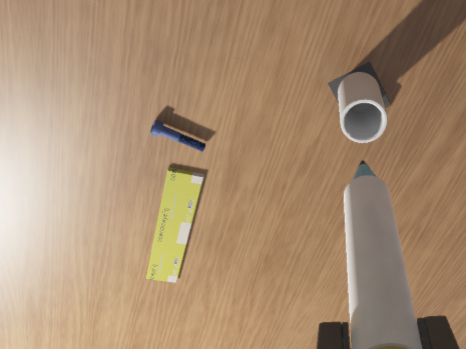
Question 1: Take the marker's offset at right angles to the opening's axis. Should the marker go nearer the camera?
No
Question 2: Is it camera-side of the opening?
Yes.
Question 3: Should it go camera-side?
No.
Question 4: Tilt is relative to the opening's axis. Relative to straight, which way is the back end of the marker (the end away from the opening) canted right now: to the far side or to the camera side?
Camera side
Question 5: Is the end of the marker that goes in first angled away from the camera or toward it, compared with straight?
away
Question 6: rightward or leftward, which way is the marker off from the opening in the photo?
leftward
